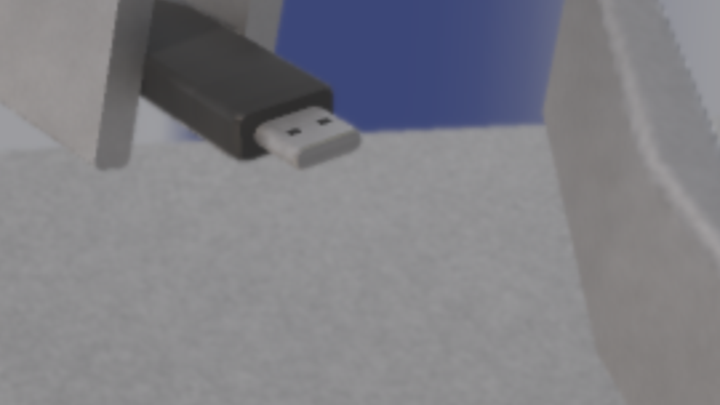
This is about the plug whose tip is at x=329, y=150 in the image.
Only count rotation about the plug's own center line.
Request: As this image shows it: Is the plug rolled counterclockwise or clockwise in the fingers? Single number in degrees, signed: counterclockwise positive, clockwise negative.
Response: 13

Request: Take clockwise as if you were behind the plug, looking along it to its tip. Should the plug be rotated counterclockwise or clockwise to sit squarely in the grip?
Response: Counterclockwise
